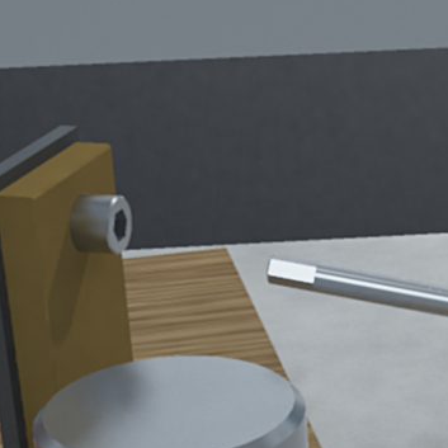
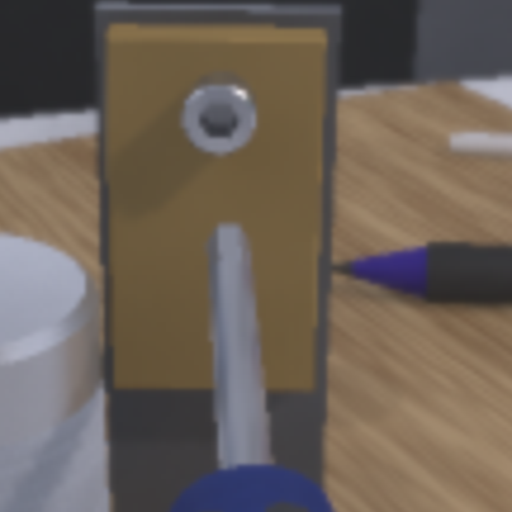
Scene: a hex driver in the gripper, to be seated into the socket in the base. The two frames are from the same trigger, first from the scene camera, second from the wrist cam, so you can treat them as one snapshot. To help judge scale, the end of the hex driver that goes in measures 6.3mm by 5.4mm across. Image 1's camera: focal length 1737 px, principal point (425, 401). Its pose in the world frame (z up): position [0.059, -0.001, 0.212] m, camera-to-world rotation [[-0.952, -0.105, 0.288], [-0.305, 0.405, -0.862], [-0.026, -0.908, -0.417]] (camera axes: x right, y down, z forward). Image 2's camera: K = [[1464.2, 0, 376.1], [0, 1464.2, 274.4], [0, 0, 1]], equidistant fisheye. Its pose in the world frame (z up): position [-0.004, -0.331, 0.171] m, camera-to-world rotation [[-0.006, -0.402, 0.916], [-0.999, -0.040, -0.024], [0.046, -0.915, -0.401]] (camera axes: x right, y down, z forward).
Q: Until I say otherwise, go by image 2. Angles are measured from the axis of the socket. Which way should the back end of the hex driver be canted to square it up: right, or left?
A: It should be canted left.
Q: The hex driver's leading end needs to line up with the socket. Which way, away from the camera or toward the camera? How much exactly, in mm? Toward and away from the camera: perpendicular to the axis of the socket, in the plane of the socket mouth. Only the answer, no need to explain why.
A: Toward, 8 mm
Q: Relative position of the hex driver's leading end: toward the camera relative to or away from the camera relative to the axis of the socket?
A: Away
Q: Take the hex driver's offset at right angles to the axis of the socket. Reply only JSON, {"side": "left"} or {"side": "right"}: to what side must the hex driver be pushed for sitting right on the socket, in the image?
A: {"side": "left"}
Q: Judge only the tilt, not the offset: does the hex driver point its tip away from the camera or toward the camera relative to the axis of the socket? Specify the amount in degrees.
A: Toward, 8°
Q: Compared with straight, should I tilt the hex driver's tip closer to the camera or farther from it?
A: Farther from the camera.
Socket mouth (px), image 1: (120, 225)
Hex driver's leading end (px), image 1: (270, 268)
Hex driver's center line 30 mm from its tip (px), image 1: (410, 294)
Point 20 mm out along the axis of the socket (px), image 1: (209, 230)
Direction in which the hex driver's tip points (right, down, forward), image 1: [-0.98, -0.19, 0.11]
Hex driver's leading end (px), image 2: (227, 240)
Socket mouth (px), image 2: (219, 120)
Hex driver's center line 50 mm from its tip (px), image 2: (245, 455)
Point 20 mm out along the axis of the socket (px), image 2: (213, 160)
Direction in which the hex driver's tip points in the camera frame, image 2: [-0.12, -0.54, 0.83]
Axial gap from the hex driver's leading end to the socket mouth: 32 mm
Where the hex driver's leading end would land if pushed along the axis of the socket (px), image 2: (234, 168)
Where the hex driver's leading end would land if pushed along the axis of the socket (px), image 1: (129, 258)
